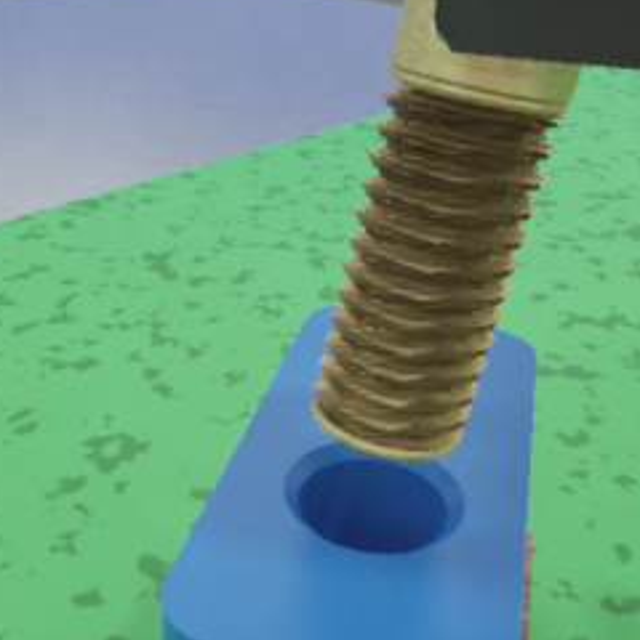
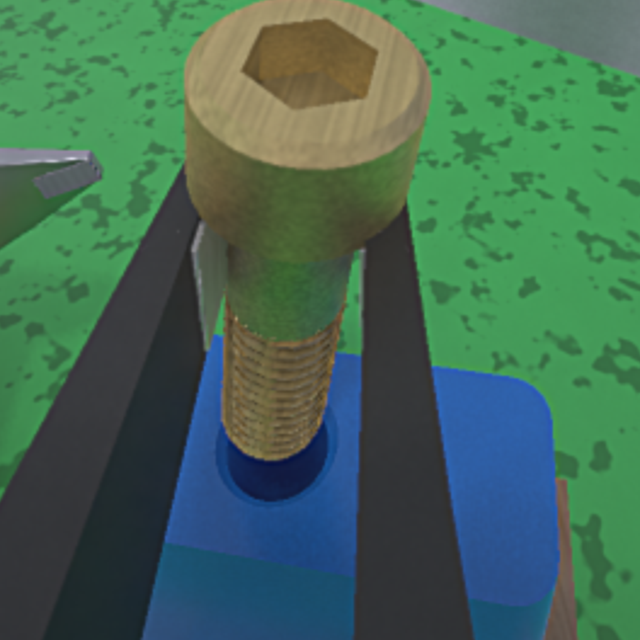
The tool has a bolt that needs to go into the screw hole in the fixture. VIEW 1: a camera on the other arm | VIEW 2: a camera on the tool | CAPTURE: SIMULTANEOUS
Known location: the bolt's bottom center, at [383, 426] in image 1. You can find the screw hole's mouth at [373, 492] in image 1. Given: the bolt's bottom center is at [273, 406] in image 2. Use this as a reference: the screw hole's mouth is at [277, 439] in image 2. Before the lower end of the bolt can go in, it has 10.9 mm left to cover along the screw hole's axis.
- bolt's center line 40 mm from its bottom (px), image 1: [474, 99]
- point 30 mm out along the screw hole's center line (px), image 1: [403, 290]
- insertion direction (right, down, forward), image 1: [-0.05, 0.81, 0.58]
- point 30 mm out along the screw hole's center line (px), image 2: [266, 342]
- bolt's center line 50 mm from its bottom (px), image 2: [290, 250]
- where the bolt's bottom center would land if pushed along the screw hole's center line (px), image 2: [277, 440]
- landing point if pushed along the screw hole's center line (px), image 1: [373, 492]
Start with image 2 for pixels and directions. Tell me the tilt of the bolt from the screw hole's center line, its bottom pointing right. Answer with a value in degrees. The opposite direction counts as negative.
-6
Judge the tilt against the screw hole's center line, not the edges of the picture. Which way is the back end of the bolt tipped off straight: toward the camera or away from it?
The back end is tipped toward the camera.
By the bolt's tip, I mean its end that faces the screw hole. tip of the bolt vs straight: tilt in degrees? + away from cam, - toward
+9°
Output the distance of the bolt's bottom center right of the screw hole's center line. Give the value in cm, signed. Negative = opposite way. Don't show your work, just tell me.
0.00
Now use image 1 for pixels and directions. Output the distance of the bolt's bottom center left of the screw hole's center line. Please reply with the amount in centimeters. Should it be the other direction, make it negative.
0.00
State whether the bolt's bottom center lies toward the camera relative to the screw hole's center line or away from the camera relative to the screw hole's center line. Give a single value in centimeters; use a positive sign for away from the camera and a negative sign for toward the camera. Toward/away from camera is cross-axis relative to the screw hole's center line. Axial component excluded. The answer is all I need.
0.00
